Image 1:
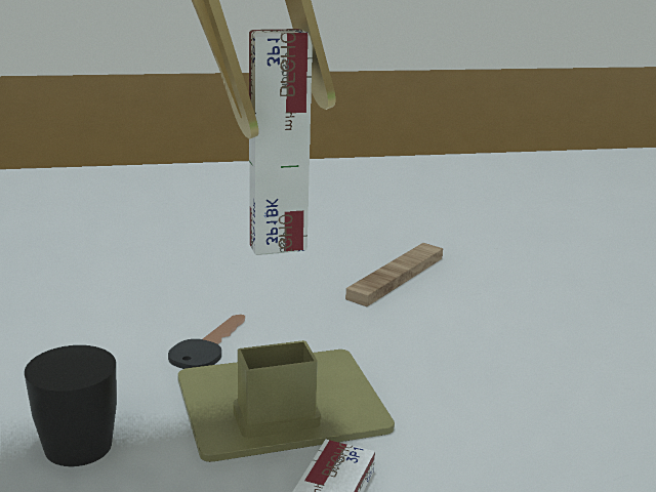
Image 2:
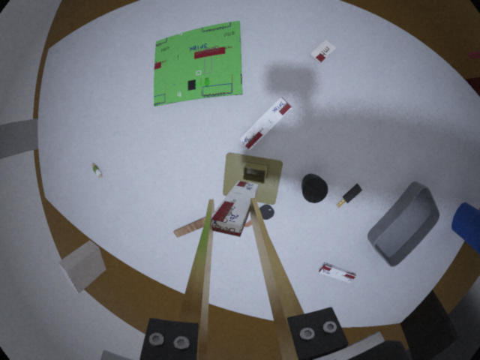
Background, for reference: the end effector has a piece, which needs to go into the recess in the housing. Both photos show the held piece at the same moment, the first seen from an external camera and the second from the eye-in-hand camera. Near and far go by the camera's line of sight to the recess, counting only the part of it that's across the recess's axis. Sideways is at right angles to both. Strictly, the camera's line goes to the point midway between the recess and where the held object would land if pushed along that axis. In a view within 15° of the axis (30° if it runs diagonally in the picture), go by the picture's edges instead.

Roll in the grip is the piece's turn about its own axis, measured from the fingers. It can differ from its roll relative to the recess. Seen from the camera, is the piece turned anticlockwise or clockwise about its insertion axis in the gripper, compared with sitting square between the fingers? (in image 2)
Clockwise

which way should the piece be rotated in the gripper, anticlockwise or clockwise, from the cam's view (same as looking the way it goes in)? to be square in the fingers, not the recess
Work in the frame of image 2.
anticlockwise
